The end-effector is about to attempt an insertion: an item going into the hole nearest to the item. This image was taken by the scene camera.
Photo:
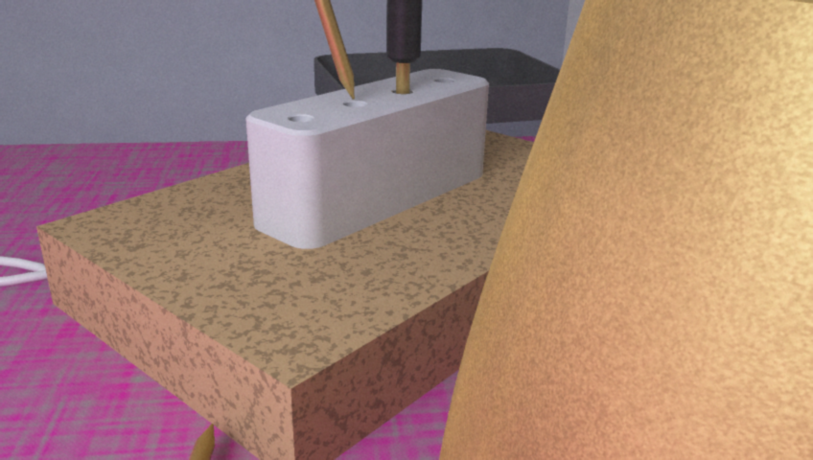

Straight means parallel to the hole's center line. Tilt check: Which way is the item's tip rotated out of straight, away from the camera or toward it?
The tip is rotated 9° toward the camera.
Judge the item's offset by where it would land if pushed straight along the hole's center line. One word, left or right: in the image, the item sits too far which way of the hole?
left
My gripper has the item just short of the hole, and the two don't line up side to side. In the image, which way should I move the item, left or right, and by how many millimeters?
Right, 0.6 mm
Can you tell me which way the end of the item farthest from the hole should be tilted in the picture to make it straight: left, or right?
Right
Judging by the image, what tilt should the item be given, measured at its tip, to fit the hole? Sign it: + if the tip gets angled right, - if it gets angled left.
-17°
